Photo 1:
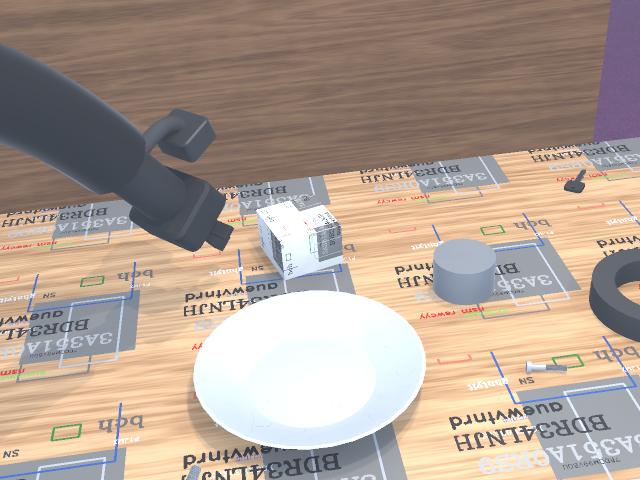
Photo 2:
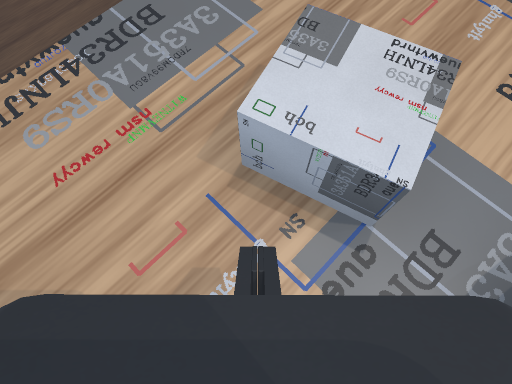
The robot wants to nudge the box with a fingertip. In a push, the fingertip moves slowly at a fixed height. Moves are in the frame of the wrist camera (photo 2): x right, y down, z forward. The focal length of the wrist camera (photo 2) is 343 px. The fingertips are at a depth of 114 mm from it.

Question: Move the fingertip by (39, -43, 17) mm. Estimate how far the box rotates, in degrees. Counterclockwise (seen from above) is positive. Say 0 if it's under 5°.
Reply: 14

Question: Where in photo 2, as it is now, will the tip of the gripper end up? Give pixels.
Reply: (358, 145)

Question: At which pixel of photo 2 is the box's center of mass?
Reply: (340, 118)
